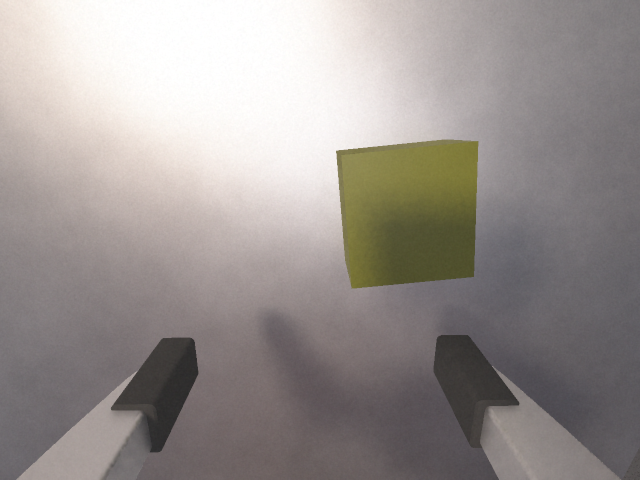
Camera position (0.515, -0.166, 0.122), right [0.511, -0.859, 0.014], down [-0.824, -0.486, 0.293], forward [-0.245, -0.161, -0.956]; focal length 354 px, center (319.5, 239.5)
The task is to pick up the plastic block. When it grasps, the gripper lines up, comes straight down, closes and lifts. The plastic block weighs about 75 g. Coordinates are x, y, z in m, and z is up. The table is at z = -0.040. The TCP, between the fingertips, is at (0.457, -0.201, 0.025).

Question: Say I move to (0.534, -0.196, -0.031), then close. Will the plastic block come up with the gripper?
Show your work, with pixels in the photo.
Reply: Open fingertips: (307, 131) and (490, 131)
Their height above the table: 0.009 m
Way in: clear.
The fingers overlap it by 0.024 m from their tips.
They meet a corner or a slope.
That's too steep for friction to hold.
Answer: No.
